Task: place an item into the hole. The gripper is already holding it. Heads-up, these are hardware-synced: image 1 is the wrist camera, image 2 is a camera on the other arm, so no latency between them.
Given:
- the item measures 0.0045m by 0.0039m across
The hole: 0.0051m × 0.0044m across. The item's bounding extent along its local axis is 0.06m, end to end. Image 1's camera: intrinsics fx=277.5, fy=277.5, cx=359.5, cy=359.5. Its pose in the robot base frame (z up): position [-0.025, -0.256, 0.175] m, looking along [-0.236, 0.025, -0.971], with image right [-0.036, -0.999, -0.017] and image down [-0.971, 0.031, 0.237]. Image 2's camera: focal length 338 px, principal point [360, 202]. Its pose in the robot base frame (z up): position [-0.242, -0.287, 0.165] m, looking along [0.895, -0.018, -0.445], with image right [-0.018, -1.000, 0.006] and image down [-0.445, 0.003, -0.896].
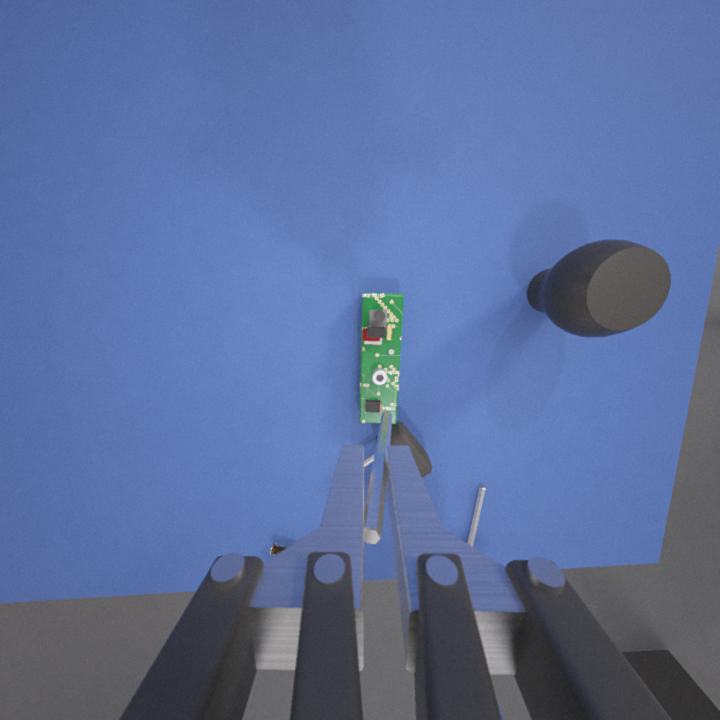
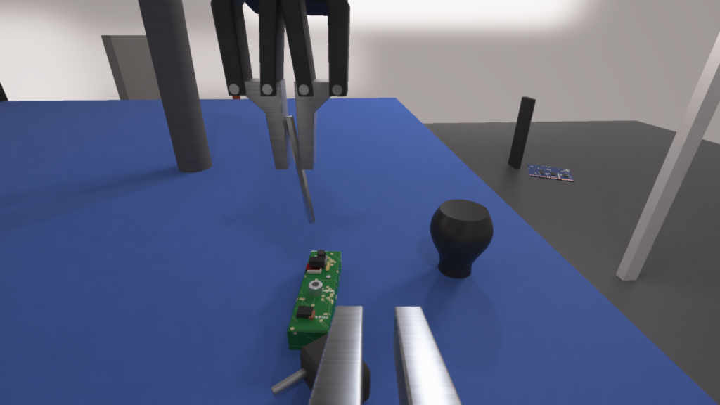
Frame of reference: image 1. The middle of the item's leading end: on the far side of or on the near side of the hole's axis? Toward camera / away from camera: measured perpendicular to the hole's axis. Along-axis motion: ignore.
Far side
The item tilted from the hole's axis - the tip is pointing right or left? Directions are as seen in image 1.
Right
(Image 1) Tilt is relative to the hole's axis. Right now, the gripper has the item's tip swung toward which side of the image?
Right
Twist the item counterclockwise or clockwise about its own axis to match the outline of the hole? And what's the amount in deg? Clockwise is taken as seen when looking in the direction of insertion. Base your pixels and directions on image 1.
Can't tell exactly from this view: probably between 15° clockwise and 16° counterclockwise. A closer look or another angle would help.
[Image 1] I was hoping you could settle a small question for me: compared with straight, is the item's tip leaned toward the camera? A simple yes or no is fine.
No
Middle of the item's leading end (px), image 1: [387, 414]
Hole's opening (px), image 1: [379, 378]
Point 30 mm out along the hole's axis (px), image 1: [383, 397]
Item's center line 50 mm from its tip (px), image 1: [375, 501]
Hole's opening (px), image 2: [315, 284]
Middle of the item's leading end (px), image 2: [311, 221]
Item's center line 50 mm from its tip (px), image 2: [293, 136]
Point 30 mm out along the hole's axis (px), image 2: [312, 244]
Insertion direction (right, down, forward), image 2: [-0.01, 0.90, 0.44]
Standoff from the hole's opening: 46.2 mm
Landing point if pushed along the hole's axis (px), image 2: [316, 285]
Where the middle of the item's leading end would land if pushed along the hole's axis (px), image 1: [380, 380]
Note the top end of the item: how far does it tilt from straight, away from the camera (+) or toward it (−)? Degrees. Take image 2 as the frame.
2°
